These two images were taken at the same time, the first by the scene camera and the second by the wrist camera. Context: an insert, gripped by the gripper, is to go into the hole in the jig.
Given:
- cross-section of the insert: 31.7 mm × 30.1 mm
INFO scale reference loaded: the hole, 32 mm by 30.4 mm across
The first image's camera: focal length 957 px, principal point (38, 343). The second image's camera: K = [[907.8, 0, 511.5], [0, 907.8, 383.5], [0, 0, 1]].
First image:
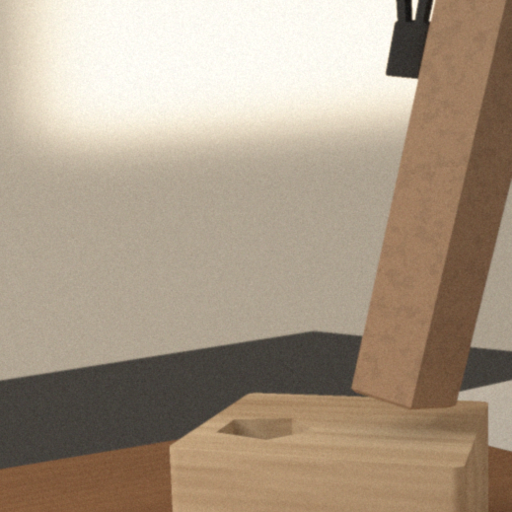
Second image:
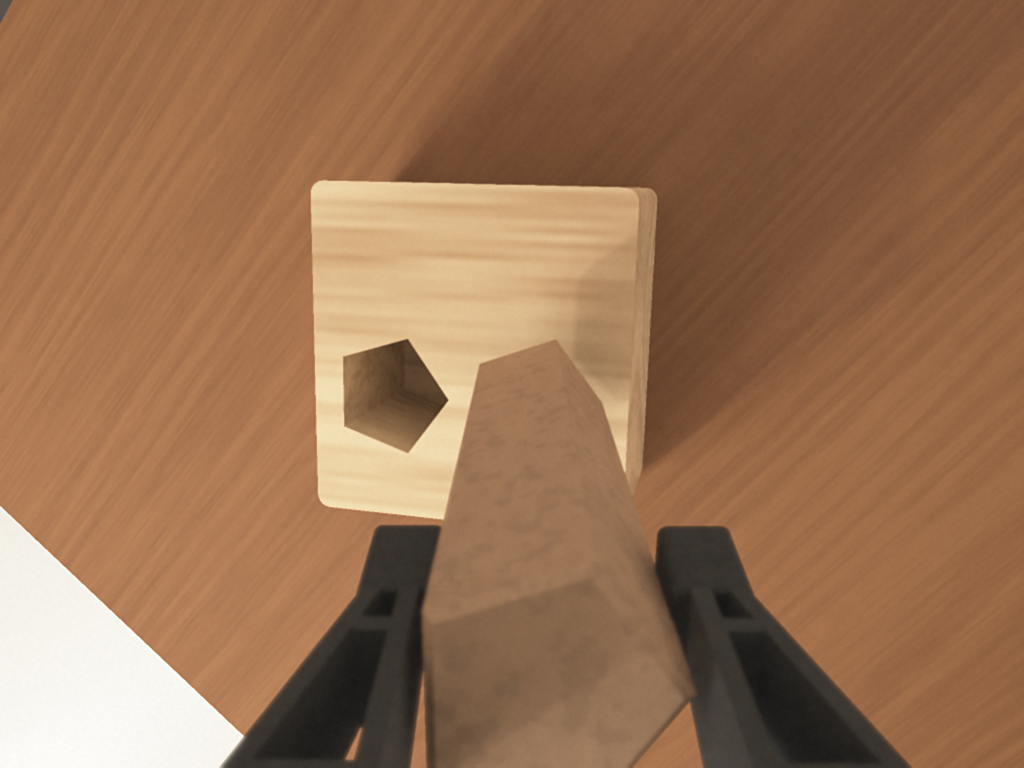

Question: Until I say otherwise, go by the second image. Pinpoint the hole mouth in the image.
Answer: (389, 395)

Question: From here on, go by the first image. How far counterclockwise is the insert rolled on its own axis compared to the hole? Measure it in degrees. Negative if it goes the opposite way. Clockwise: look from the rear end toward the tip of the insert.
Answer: 1

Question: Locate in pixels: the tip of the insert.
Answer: (399, 395)

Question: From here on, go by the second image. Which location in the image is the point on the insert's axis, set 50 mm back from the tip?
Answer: (536, 466)

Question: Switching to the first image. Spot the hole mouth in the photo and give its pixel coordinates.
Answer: (264, 427)

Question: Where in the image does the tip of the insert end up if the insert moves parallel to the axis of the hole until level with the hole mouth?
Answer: (400, 431)

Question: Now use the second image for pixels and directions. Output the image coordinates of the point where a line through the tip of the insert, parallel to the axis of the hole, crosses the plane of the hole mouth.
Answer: (544, 391)

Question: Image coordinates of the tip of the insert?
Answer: (534, 401)

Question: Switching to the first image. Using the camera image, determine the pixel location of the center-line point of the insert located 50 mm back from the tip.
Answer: (435, 239)

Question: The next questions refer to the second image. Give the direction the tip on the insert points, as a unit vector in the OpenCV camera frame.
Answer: [0.01, -0.23, 0.97]

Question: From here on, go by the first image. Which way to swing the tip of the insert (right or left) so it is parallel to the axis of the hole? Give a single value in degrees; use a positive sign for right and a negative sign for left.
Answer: 12

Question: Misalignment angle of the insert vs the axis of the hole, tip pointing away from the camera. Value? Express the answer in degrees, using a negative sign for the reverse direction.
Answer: 4

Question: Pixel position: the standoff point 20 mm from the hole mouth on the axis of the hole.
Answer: (262, 369)

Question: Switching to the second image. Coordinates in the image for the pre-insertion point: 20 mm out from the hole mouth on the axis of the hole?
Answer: (361, 412)

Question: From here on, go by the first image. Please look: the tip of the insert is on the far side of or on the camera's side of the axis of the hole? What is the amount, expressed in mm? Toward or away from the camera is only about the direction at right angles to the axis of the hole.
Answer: camera's side, 4.9 mm

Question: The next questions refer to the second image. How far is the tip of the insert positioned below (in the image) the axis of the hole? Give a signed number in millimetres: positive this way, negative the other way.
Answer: -3.5

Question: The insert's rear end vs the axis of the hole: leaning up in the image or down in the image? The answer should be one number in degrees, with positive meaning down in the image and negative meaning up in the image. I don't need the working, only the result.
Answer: 1
